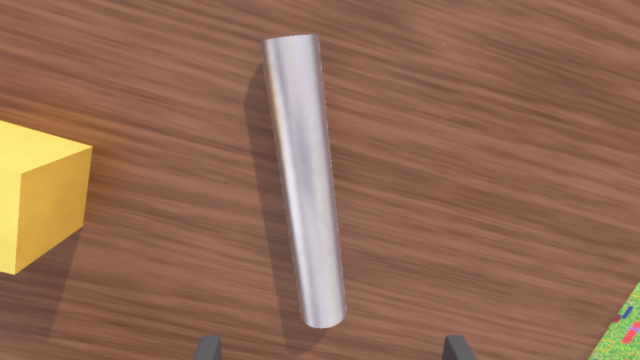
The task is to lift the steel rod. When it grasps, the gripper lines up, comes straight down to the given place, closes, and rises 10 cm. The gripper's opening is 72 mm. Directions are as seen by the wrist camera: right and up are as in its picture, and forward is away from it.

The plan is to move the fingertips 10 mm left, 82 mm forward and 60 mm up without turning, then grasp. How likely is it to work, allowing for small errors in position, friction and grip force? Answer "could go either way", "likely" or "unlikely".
could go either way

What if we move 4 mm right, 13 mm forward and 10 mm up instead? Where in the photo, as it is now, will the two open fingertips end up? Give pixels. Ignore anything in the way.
[243, 305] and [441, 306]
